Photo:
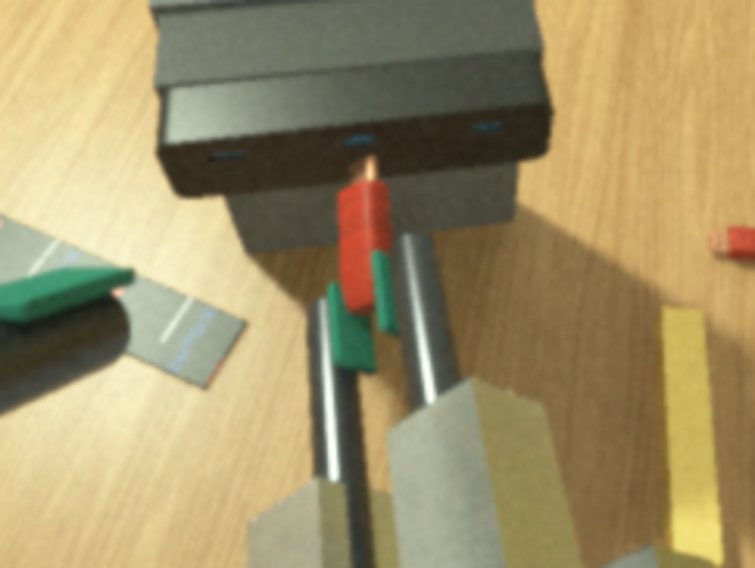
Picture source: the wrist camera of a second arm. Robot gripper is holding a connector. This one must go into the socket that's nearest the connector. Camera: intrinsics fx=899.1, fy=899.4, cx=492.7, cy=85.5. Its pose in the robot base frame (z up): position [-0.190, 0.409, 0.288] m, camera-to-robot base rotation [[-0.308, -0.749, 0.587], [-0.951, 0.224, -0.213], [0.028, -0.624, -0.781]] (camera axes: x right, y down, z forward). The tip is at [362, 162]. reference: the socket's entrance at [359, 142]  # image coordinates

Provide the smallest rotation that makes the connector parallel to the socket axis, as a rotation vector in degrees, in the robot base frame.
[1, 9, 2]
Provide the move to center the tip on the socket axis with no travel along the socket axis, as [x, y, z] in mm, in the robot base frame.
[0.0, 0.0, 3.8]
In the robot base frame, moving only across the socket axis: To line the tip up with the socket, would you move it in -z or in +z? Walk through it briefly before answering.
Move right ≈ -0.2 mm, along [-0.16, -0.99, -0.04]
Move away from the camera ≈ -3.8 mm, along [0.01, 0.04, -1.00]
z: -0.2 × -0.04 + -3.8 × -1.0 = 3.8 mm
Answer: +z
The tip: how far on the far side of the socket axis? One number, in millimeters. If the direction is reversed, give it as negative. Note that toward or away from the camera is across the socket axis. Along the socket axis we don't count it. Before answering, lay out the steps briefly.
Tip at [362, 162], socket at [359, 142]
Gap along the axis ≈ 2.9 mm
Pushed straight in, it lands at [361, 151]
Its miss has a component of 9.4 px away from the camera
Scale that way ≈ 2.47 px/mm
Offset = 9.4 / 2.47 = 3.8 mm
Answer: 3.8
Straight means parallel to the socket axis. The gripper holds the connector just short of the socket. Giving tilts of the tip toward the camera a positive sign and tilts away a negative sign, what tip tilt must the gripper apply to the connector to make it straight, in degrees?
-9°
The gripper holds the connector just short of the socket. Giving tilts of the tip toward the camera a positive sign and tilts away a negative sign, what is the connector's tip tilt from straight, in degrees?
+9°
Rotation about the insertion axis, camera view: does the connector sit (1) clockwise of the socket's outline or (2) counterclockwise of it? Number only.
2
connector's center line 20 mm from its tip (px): [365, 243]
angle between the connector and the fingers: 17°
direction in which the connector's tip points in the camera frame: [-0.11, -0.86, 0.49]
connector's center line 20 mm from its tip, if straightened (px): [368, 237]
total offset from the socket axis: 3.8 mm
